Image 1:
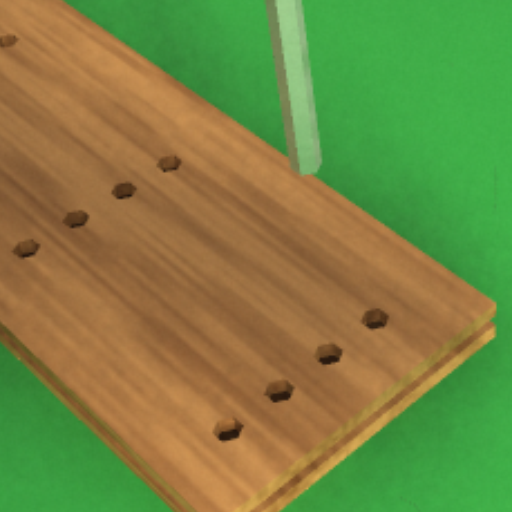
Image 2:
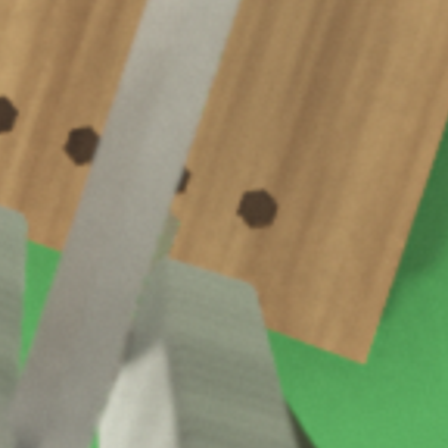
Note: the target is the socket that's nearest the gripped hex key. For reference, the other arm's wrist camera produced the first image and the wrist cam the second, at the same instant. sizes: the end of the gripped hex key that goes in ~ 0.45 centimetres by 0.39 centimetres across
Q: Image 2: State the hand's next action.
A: It's lined up and straight, so slide it straight in.
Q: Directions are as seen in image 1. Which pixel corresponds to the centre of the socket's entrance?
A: x=328, y=353
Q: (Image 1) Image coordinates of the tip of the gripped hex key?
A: x=306, y=166
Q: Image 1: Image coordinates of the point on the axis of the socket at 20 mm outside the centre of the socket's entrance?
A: x=318, y=267
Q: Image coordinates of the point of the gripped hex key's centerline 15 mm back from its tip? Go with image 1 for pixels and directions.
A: x=294, y=81
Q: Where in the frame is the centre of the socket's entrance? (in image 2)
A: x=170, y=177
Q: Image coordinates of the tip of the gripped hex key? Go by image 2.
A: x=155, y=226
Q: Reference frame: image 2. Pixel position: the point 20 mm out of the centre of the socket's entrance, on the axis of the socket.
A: x=161, y=201
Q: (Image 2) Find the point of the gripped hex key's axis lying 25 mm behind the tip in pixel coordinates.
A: x=130, y=274
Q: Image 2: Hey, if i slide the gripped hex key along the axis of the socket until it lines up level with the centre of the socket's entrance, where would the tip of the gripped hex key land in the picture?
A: x=174, y=173
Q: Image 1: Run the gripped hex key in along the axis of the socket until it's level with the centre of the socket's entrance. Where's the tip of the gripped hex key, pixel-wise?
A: x=327, y=351
